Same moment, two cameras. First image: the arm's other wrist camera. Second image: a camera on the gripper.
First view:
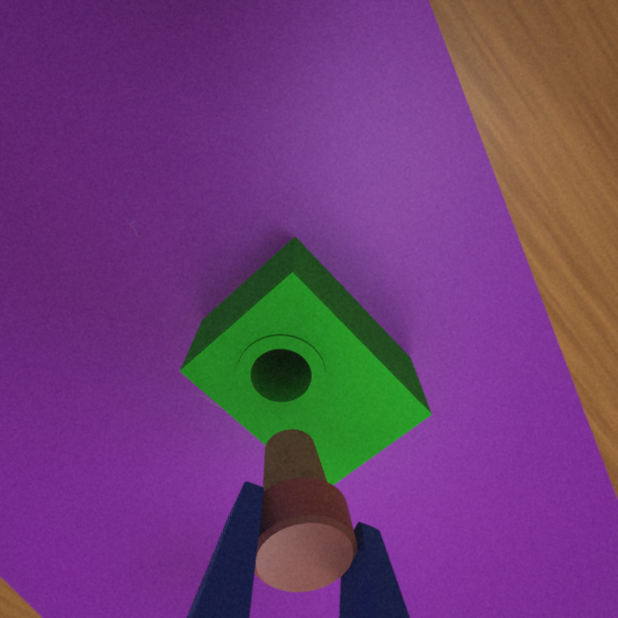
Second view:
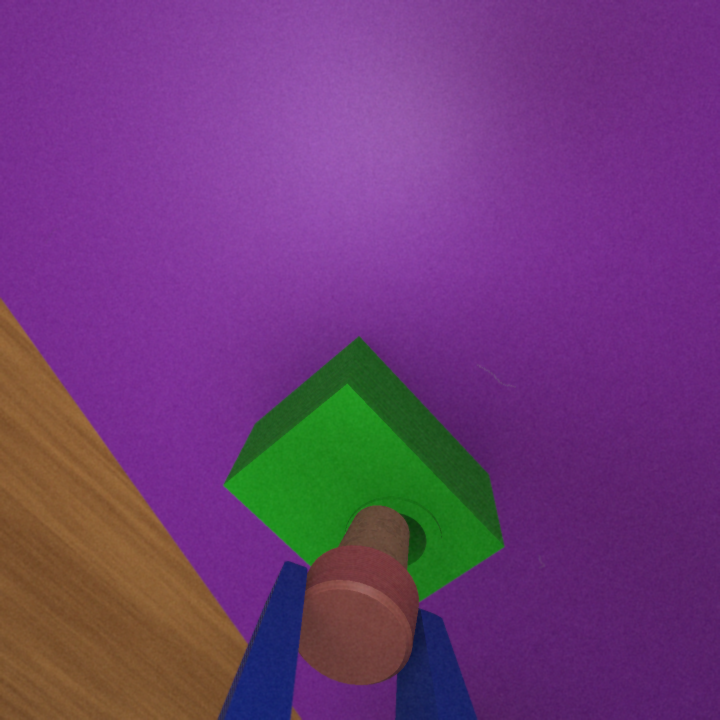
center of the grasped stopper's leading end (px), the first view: [289, 449]
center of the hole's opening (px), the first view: [281, 376]
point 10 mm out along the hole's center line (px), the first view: [279, 396]
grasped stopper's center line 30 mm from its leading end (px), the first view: [303, 549]
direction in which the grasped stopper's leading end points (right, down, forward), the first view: [-0.12, -0.44, 0.89]
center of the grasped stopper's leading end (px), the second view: [380, 531]
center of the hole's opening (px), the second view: [393, 540]
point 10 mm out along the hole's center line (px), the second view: [391, 568]
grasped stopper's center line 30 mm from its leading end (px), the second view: [351, 629]
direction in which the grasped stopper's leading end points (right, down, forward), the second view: [0.20, -0.30, 0.93]
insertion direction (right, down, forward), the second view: [0.08, -0.36, 0.93]
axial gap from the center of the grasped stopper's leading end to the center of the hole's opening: 14 mm
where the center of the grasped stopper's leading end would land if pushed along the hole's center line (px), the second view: [383, 494]
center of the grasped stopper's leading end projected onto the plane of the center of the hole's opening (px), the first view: [291, 417]
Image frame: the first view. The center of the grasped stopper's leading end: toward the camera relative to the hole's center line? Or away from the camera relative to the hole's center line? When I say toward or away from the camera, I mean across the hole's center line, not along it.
away
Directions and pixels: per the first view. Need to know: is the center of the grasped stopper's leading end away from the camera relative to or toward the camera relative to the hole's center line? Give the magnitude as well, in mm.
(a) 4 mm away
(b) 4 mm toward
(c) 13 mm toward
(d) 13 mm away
d
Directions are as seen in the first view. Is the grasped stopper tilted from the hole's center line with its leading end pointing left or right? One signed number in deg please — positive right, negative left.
-7
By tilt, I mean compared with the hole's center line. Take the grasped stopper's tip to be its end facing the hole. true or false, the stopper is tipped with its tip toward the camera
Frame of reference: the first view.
true
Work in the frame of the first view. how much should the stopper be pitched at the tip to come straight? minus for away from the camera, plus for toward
-3°
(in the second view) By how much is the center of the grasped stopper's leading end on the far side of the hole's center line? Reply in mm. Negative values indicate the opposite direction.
-13
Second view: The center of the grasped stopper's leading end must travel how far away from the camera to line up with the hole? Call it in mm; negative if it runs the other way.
13
